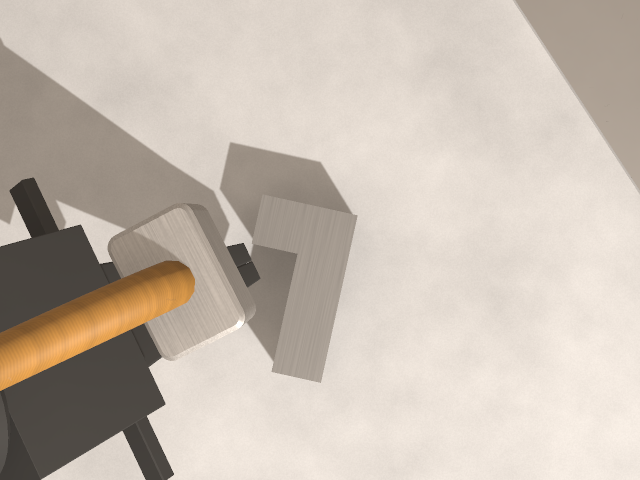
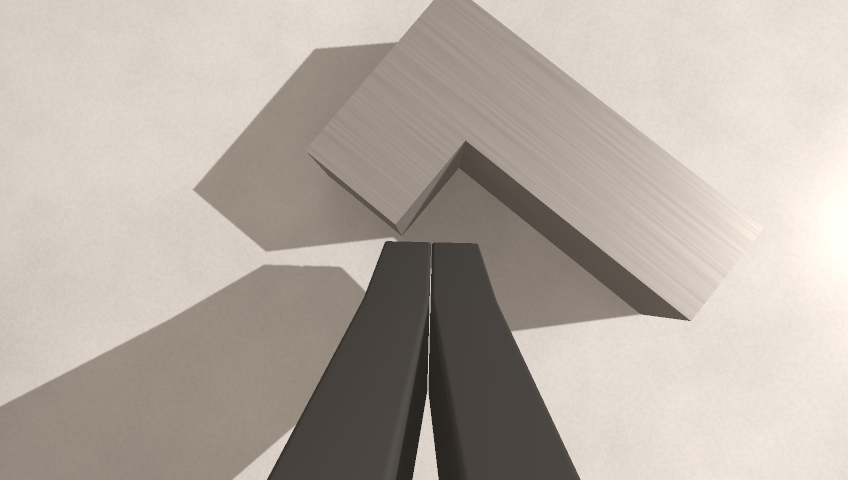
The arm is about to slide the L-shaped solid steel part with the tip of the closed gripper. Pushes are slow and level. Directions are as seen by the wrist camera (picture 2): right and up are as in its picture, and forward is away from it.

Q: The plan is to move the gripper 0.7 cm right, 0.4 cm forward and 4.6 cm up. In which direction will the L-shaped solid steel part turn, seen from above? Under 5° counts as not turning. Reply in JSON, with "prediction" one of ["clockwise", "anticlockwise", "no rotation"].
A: {"prediction": "clockwise"}

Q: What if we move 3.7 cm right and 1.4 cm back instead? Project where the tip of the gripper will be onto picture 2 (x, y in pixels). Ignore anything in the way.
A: [630, 296]
